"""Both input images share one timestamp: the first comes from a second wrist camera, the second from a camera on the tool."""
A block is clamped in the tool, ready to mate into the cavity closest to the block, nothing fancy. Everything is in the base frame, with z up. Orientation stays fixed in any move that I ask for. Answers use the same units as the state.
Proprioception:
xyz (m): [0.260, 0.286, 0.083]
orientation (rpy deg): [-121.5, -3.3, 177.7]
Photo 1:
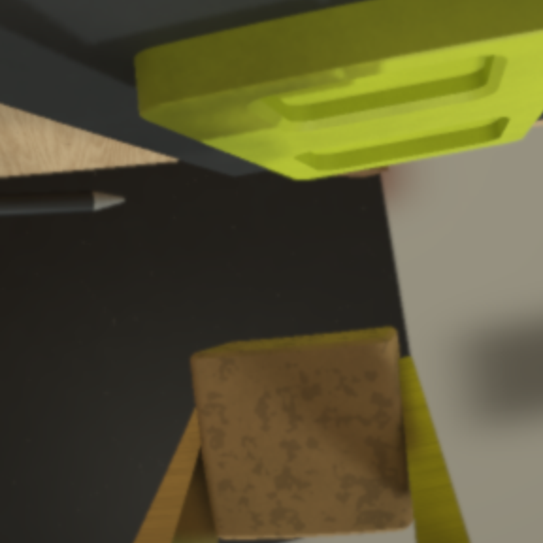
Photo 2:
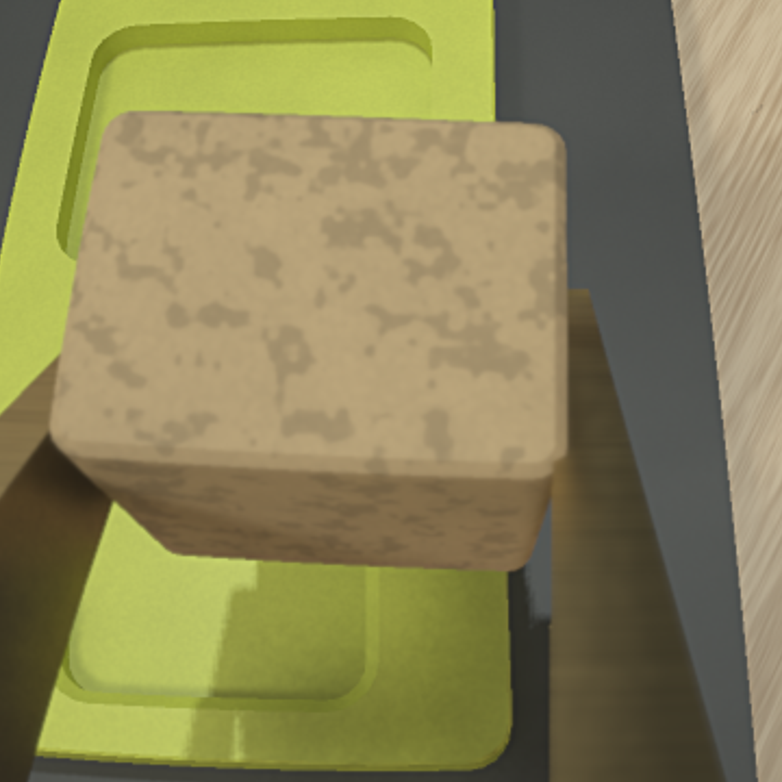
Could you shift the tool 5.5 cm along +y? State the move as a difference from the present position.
[0.000, 0.055, 0.000]
